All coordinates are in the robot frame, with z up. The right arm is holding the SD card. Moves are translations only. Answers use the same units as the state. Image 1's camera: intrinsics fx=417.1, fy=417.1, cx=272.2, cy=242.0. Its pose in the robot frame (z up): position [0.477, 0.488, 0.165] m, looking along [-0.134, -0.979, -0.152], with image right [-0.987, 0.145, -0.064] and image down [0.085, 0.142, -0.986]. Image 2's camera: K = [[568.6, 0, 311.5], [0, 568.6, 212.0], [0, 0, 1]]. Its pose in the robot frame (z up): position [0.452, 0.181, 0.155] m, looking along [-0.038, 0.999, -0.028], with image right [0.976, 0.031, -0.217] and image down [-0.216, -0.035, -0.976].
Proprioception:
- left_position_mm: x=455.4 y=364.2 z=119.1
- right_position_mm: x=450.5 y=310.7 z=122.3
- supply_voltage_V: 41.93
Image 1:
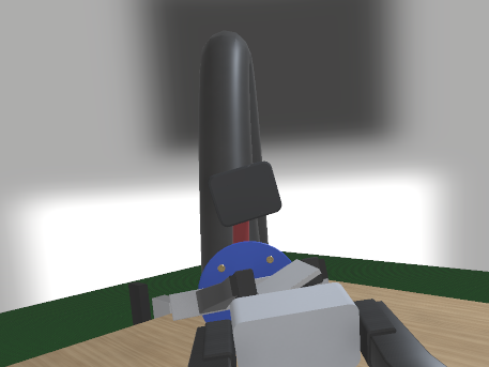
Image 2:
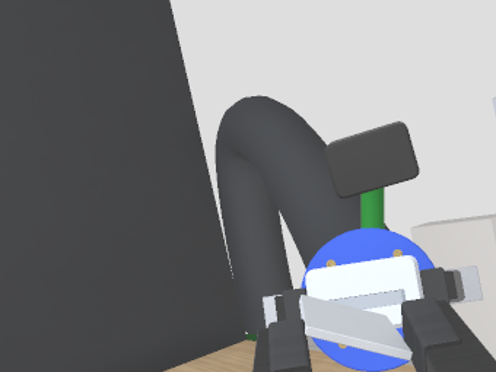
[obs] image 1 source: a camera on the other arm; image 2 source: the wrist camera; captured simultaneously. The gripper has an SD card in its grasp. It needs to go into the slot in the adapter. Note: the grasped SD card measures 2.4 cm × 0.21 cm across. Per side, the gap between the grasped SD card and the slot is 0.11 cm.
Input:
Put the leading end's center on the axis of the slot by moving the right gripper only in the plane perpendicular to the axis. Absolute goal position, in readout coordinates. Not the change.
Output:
x=456.9 y=310.8 z=122.8
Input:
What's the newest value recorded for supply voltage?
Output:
41.93 V
